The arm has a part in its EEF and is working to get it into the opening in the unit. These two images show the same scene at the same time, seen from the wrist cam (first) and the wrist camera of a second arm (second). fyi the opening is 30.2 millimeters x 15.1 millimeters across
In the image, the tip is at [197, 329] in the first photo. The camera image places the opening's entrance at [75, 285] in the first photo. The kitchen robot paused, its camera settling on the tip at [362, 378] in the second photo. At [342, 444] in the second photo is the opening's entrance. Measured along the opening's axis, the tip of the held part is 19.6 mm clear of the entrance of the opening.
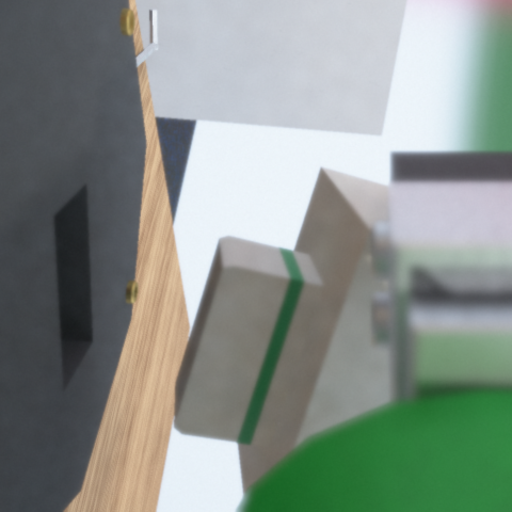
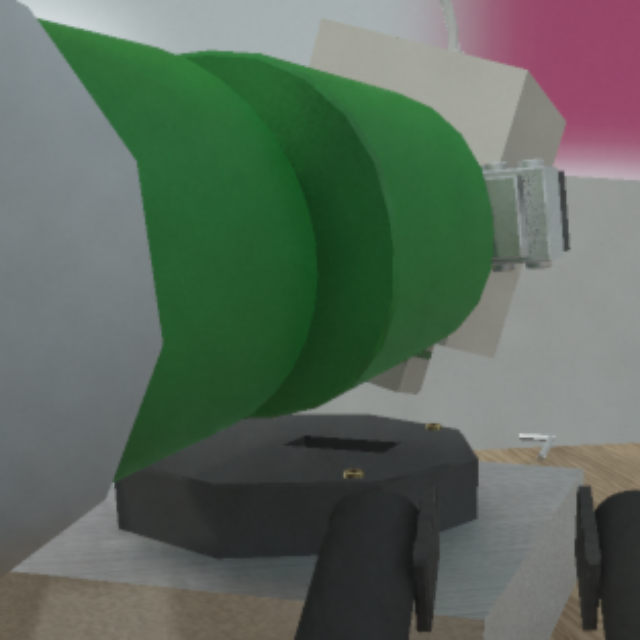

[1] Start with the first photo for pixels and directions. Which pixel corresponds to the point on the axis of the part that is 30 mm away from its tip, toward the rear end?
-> [362, 361]
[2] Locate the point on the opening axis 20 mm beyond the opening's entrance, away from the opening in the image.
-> [200, 293]
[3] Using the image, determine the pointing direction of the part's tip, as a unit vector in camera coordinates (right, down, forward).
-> [-0.91, -0.25, -0.32]
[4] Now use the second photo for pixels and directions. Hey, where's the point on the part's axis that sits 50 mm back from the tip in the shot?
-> [412, 203]
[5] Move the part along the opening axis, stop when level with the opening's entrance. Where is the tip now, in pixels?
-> [363, 446]
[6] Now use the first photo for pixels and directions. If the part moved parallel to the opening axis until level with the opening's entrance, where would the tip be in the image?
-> [75, 322]
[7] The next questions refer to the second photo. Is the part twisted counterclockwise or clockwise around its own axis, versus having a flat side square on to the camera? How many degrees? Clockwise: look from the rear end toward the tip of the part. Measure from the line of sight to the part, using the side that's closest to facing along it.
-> Clockwise, 26°
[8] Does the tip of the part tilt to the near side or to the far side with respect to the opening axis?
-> Near side
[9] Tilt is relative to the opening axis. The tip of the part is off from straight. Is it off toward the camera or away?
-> toward
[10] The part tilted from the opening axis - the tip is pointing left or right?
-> Left
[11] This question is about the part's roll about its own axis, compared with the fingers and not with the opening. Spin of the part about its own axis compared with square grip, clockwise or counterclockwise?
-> Clockwise
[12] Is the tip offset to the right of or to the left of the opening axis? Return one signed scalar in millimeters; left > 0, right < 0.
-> -5.8
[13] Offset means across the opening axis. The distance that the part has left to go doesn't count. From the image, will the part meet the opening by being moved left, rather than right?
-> Yes
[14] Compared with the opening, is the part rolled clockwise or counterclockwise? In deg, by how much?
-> Clockwise, 6°
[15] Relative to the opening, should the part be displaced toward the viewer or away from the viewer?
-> Away from the viewer
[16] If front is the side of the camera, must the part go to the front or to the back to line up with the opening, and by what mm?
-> To the back, 3.1 mm.
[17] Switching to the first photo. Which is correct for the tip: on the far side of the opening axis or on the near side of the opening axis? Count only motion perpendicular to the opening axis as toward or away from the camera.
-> Far side
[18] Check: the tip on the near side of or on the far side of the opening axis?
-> Far side
